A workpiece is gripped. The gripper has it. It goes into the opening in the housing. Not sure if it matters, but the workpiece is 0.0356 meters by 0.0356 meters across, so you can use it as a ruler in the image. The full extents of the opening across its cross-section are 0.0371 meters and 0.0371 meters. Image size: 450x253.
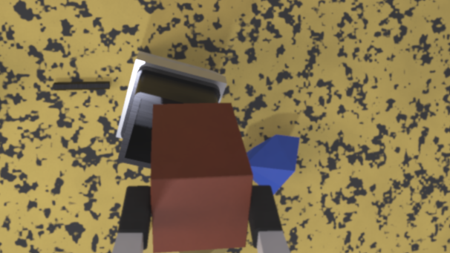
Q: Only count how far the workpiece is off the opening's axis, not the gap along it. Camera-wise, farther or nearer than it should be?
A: Nearer

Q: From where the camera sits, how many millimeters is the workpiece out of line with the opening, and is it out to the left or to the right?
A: 11.8 mm, to the right

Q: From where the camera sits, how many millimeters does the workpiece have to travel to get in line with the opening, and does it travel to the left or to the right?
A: 11.8 mm, to the left

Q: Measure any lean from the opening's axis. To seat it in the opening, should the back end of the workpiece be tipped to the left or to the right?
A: left

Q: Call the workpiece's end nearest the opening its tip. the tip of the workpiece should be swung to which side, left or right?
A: right

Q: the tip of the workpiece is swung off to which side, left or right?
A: left

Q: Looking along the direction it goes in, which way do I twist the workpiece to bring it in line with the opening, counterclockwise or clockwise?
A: Twist it 16° clockwise.

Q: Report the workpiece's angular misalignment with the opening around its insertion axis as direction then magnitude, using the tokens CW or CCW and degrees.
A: CCW 16
